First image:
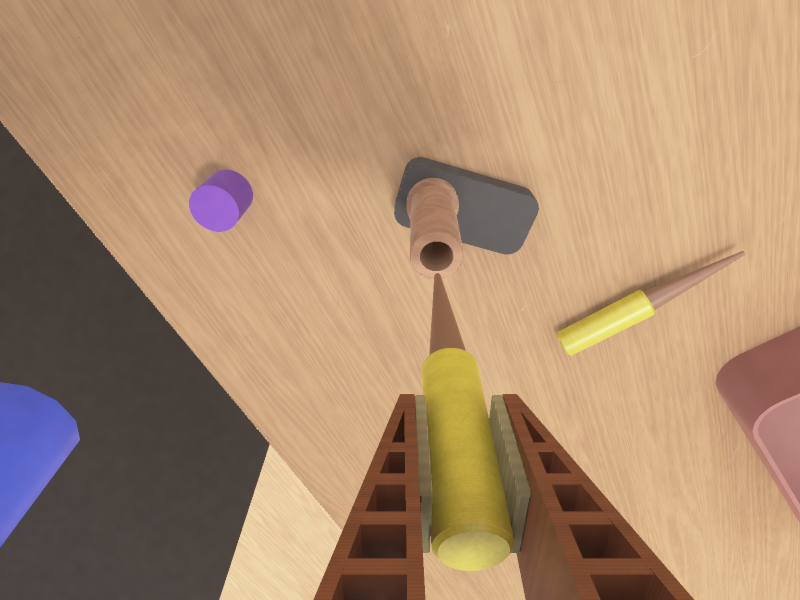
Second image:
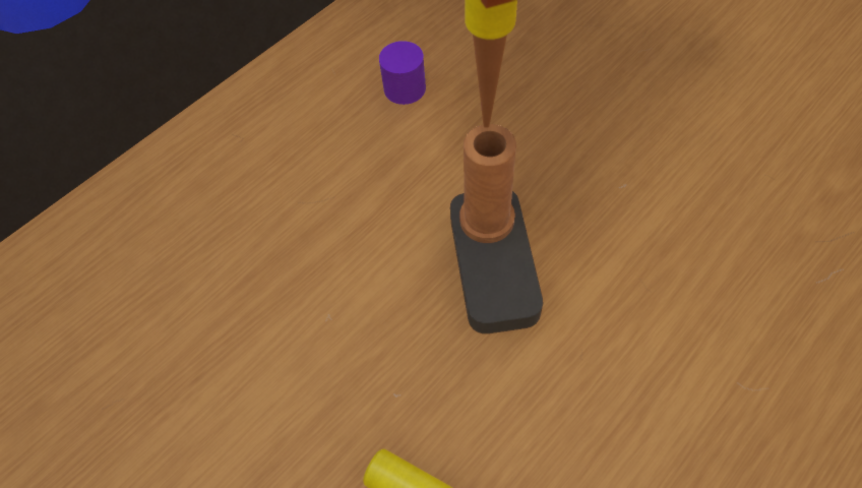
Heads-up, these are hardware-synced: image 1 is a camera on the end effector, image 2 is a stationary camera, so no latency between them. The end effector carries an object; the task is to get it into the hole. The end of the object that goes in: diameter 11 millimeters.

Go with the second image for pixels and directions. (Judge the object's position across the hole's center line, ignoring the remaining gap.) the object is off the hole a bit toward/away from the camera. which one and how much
toward, 1 mm
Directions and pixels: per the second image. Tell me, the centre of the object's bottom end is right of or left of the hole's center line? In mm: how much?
1 mm left
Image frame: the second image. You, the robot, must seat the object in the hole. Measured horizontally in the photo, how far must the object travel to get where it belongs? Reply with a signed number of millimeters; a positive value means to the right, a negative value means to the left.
+1 mm
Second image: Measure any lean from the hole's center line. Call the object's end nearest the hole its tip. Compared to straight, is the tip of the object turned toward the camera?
No
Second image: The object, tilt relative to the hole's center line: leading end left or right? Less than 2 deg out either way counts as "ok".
ok
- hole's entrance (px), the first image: (436, 256)
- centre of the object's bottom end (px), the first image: (437, 275)
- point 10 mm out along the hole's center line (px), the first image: (437, 270)
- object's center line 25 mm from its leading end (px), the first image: (442, 317)
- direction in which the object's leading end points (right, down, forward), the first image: [0.00, -0.55, 0.84]
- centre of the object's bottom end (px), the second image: (486, 125)
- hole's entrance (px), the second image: (489, 143)
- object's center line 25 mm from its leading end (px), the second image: (488, 76)
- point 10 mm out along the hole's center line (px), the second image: (490, 126)
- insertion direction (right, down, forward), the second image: [0.05, 0.50, 0.86]
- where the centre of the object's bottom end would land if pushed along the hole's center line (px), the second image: (485, 145)
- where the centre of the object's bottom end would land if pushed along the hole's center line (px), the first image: (436, 260)
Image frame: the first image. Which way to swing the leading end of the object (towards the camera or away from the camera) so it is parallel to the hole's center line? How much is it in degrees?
1 deg away
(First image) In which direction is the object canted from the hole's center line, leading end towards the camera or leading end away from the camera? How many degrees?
1 deg towards
